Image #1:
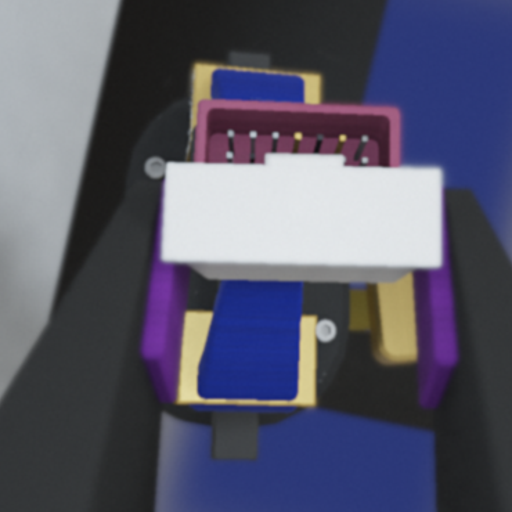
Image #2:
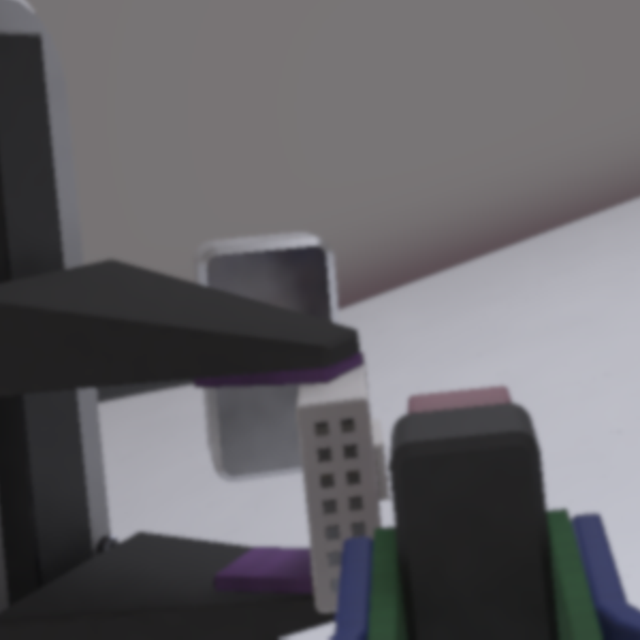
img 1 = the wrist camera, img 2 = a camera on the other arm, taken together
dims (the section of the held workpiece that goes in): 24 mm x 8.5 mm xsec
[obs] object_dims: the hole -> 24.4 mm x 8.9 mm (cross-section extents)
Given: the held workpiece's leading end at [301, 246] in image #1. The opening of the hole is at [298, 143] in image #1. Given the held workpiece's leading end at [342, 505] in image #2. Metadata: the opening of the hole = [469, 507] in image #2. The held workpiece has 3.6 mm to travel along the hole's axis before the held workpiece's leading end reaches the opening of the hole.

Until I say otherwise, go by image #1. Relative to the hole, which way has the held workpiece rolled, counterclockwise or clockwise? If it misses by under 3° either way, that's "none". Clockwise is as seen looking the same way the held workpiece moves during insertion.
none
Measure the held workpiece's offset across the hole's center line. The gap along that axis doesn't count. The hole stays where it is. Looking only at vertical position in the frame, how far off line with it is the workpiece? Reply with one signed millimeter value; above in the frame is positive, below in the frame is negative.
-14.5 mm
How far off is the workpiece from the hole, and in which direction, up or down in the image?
14.5 mm down
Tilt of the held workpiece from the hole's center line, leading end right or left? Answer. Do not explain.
right
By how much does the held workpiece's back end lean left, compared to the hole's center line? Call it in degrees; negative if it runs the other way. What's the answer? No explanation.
3.5
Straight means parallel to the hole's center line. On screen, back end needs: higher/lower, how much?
Higher, 4.4°
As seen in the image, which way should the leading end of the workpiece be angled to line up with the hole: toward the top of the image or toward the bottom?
bottom
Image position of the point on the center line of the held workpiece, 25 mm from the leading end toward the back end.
[302, 217]
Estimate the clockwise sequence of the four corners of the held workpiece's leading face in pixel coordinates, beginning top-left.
[206, 210], [398, 215], [398, 283], [203, 279]
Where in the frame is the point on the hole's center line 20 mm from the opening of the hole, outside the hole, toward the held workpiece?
[309, 87]
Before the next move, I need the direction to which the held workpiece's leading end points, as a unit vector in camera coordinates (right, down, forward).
[-0.01, 0.15, 0.99]
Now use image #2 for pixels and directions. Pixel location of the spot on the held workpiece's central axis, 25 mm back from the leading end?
[341, 453]
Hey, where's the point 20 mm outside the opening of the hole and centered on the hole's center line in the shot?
[464, 452]
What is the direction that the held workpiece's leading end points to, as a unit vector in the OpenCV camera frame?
[0.08, -0.02, -1.00]
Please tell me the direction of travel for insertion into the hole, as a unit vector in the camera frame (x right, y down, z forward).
[0.01, 0.04, -1.00]
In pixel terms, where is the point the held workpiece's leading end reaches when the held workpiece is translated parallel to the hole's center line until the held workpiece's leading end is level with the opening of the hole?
[341, 516]
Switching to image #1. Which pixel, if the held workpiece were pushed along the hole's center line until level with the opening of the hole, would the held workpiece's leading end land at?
[300, 252]
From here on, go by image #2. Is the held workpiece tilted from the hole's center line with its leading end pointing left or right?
right
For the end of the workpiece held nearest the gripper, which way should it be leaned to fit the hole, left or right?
right
